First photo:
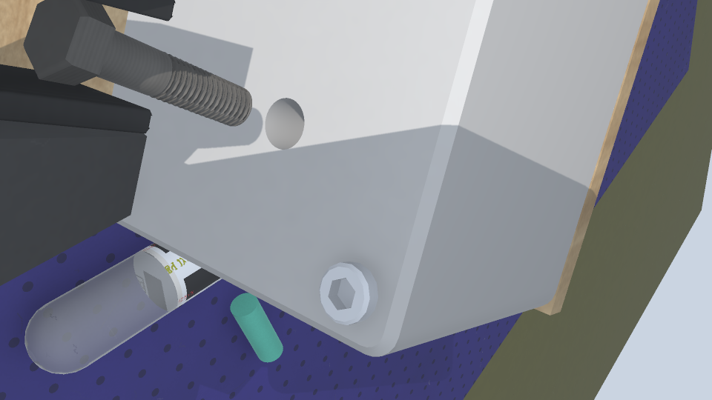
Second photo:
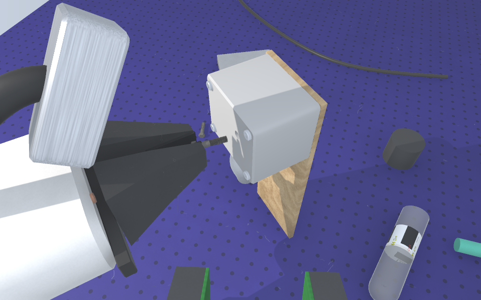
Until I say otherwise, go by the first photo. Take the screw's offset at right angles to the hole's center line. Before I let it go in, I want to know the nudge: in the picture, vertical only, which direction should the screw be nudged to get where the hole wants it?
Down

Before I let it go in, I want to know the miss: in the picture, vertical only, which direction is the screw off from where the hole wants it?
Up

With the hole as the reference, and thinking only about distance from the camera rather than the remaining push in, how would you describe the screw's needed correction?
Closer to the camera

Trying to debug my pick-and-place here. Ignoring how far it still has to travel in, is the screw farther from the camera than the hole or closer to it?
Farther

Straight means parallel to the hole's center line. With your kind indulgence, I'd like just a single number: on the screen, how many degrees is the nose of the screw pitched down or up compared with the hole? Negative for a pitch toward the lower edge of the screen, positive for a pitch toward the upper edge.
-10°

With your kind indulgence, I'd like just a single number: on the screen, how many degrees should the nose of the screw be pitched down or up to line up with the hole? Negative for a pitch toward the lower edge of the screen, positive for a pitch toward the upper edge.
+10°

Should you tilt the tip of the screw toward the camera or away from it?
toward

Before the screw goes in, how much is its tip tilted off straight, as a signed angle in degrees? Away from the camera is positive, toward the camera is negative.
+2°
